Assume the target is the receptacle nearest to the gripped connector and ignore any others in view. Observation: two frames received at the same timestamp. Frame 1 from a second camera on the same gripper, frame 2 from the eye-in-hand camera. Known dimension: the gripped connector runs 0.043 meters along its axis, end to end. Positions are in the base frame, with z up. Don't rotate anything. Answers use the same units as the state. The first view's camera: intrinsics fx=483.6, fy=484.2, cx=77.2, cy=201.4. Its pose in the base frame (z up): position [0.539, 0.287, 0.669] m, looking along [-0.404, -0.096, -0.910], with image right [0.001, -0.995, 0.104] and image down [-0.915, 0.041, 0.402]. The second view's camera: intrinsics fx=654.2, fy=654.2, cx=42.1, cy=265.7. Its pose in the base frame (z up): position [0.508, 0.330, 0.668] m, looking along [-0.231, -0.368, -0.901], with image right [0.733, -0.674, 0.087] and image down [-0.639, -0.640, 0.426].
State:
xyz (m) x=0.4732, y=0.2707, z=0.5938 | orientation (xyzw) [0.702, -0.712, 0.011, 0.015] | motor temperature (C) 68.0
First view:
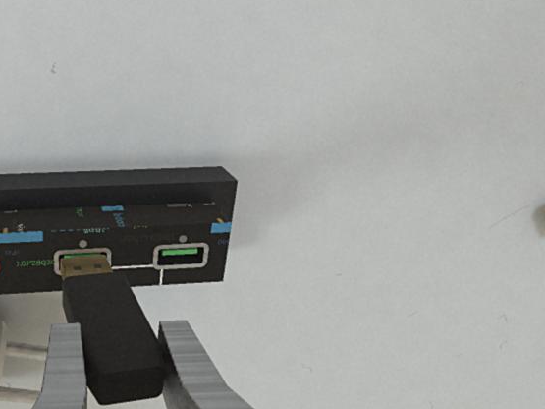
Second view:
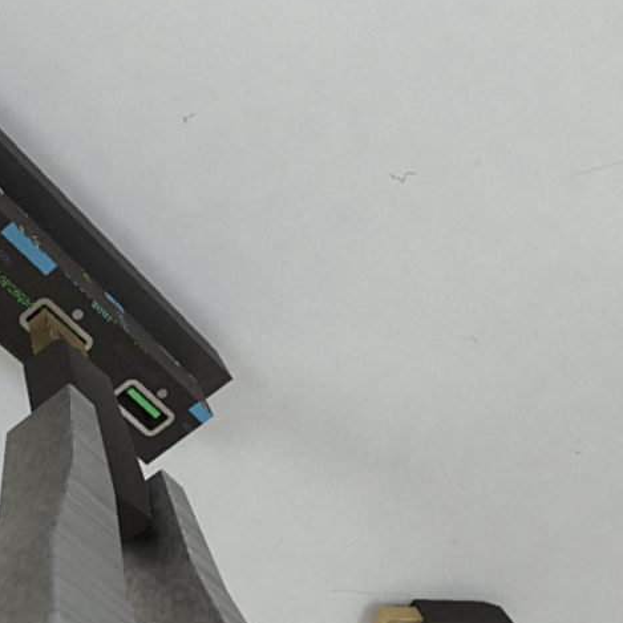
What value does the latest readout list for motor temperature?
68.0 C
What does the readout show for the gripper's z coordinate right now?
0.5938 m
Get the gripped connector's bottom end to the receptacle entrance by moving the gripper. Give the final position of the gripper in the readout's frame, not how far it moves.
x=0.4733, y=0.2706, z=0.5931
